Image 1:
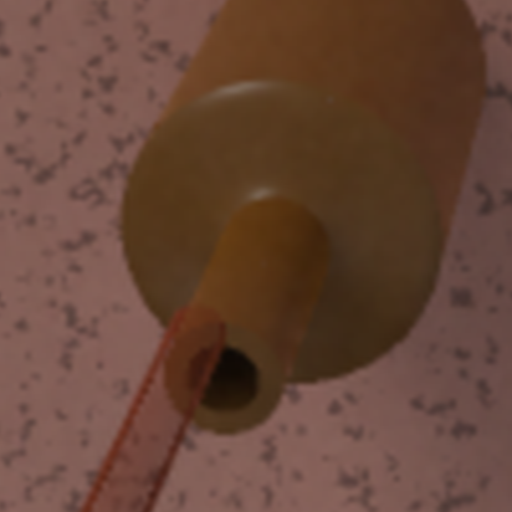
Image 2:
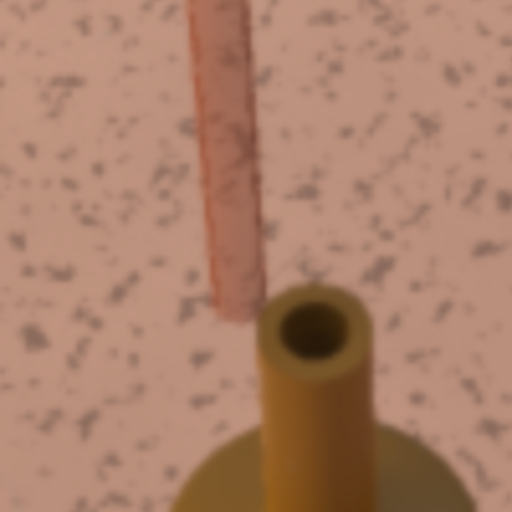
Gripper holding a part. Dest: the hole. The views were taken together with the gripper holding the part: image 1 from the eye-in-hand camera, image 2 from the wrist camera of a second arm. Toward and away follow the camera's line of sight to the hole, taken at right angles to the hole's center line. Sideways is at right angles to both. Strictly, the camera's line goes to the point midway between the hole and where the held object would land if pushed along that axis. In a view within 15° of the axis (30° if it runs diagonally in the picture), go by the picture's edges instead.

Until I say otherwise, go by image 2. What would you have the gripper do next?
Shift the part 5.8 mm right. Then push it straight in.
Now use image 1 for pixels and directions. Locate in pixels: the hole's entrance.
(223, 379)
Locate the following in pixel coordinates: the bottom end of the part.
(198, 330)
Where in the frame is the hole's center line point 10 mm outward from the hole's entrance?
(203, 427)
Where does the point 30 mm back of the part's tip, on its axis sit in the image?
(127, 486)
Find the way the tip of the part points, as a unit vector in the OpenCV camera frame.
[-0.01, -0.44, 0.90]
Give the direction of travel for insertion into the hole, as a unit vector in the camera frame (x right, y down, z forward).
[-0.01, -0.44, 0.90]
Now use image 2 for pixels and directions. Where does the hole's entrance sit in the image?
(314, 331)
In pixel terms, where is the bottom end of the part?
(239, 301)
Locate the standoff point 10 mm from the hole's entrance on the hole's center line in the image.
(311, 259)
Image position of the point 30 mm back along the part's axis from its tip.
(222, 67)
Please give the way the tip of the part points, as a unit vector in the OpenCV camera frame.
[-0.01, 0.55, 0.83]
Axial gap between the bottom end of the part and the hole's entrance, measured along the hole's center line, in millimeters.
4.3 mm
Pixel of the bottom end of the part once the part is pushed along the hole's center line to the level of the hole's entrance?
(242, 331)
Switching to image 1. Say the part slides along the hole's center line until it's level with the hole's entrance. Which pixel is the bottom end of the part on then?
(207, 311)
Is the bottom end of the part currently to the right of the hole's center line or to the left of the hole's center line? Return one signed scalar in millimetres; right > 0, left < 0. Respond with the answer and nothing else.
-3.2
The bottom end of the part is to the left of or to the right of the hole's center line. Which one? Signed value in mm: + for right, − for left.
-3.2
